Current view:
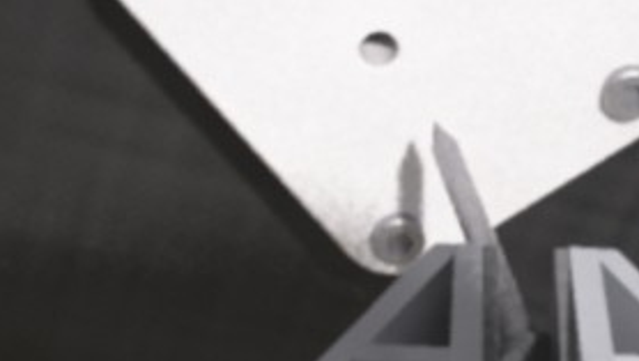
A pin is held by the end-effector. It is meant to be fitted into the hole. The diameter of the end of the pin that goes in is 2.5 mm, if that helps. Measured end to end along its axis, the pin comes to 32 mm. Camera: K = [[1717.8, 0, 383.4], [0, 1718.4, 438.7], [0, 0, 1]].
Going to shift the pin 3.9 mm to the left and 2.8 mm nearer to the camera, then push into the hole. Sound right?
No. Tilt the pin's tail end 7° to the left and 7° nearer to the camera, pivoting on its leading end. Then make that move, and push it straight in.
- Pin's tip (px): [435, 123]
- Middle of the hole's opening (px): [379, 51]
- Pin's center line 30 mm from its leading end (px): [525, 353]
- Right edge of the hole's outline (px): [398, 48]
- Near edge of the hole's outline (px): [375, 33]
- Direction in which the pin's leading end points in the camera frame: [-0.21, -0.71, 0.67]
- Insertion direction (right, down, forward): [-0.07, -0.65, 0.76]
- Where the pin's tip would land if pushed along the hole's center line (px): [425, 70]
